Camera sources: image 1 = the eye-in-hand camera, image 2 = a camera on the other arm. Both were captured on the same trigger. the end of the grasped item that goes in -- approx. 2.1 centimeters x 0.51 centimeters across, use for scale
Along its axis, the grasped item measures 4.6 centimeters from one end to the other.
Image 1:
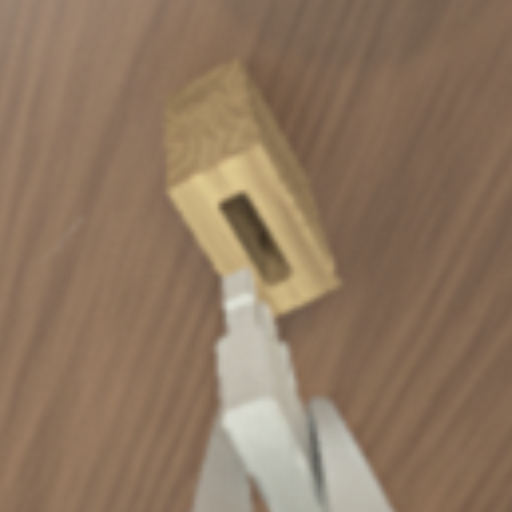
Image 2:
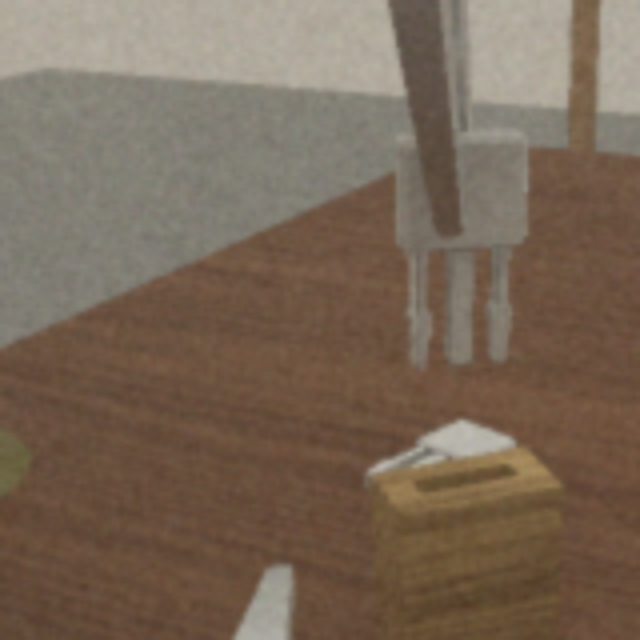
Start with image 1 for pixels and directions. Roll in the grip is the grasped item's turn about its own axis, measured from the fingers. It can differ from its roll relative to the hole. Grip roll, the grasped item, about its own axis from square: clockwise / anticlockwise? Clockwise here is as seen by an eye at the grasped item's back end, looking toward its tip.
Anticlockwise
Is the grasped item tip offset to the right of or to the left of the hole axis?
Left
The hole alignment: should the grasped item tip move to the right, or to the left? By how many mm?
Right, 2.6 mm
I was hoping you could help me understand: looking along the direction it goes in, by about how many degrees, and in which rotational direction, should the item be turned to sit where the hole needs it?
5° counterclockwise
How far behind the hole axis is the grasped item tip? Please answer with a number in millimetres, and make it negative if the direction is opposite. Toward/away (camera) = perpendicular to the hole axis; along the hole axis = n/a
1.2
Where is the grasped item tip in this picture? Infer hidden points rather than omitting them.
[256, 315]
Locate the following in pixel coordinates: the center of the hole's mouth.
[256, 240]
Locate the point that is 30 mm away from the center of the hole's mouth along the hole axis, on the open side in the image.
[271, 319]
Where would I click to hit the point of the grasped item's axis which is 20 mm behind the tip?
[265, 375]
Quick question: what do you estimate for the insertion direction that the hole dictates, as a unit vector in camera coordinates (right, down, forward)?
[-0.04, -0.55, 0.83]
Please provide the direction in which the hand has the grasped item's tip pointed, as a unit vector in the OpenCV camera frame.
[-0.03, -0.52, 0.85]
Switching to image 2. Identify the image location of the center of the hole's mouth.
[465, 478]
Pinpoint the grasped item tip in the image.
[457, 361]
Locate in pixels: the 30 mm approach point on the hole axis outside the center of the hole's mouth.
[464, 345]
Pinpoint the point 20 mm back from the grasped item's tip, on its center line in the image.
[459, 266]
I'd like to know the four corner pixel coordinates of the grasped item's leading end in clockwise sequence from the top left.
[410, 360], [497, 353], [505, 361], [416, 369]
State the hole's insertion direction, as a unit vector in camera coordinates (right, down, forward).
[0.02, 0.88, 0.47]
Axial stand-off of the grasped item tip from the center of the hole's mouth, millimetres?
25.7 mm
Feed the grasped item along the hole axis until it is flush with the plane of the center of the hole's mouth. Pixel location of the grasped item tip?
[459, 472]
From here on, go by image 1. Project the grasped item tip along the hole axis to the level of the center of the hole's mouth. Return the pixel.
[244, 248]
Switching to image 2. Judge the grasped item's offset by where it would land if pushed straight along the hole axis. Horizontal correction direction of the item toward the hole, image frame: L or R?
R
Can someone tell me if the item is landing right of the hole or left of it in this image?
It's landing left of it.
